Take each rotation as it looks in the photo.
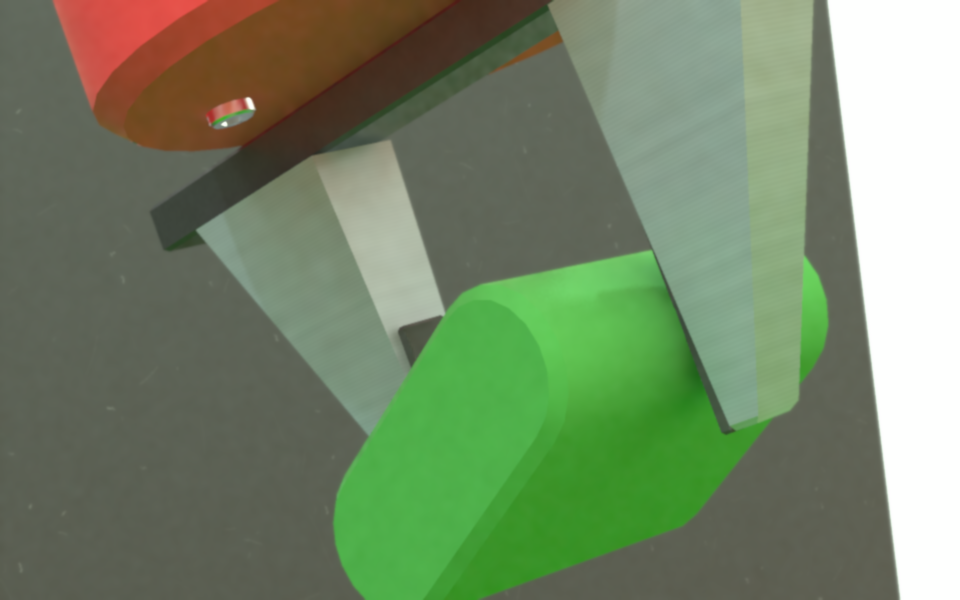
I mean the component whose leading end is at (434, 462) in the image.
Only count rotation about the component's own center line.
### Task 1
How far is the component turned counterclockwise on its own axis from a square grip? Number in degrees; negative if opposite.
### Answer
26
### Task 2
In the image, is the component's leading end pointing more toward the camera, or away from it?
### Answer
Toward
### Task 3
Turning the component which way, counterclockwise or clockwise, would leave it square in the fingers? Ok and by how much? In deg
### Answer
26° clockwise
